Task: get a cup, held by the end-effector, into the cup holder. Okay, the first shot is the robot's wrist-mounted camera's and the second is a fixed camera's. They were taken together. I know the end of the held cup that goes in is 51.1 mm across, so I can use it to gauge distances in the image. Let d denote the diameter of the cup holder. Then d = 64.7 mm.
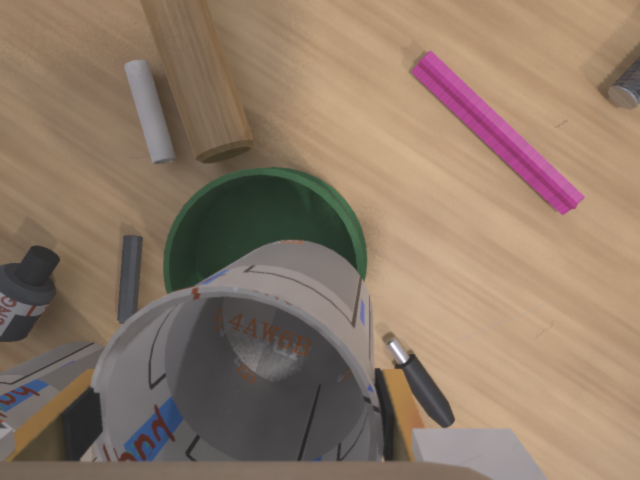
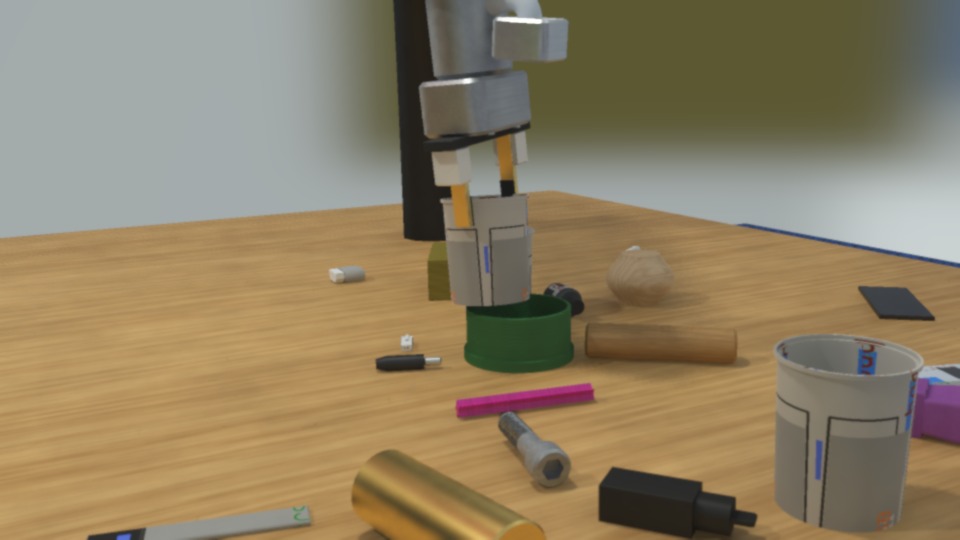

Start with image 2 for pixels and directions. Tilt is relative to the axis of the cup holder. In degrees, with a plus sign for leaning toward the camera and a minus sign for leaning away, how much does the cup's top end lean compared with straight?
-5°
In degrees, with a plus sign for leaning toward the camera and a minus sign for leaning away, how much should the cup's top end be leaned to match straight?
+5°
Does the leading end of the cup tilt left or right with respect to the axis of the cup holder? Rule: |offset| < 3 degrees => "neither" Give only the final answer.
neither
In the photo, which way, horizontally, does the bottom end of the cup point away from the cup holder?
Right
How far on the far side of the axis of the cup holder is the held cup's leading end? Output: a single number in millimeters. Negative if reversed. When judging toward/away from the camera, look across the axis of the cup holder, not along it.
-4
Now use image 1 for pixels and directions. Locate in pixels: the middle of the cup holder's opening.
(261, 270)
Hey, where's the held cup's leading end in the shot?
(295, 316)
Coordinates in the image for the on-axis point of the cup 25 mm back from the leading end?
(278, 346)
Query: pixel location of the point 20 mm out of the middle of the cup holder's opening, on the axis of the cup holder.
(248, 281)
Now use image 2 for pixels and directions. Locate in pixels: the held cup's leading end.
(490, 299)
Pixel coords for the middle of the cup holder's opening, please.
(518, 305)
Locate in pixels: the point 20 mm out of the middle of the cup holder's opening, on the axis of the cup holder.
(518, 275)
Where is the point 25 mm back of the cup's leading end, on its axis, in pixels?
(488, 261)
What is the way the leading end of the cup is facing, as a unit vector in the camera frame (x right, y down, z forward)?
[0.06, 0.99, 0.12]
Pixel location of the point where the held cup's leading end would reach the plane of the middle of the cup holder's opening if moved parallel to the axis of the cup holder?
(490, 307)
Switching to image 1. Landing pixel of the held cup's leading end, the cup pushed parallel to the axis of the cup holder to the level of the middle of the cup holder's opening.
(297, 312)
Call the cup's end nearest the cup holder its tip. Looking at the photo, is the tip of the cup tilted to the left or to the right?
To the right.
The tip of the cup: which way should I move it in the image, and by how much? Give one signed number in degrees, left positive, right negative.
4°
